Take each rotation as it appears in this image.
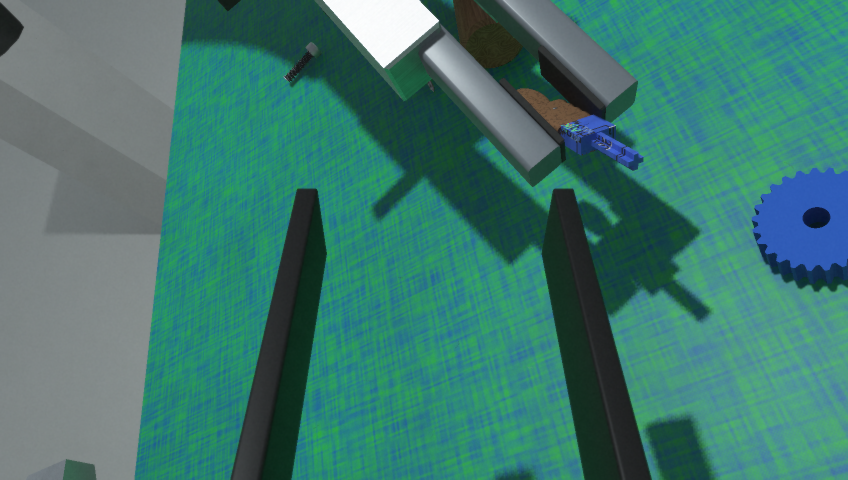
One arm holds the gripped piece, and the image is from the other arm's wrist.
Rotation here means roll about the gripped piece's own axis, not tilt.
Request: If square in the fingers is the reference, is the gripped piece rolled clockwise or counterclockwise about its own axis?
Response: Clockwise
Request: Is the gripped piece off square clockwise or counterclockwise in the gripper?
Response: Clockwise
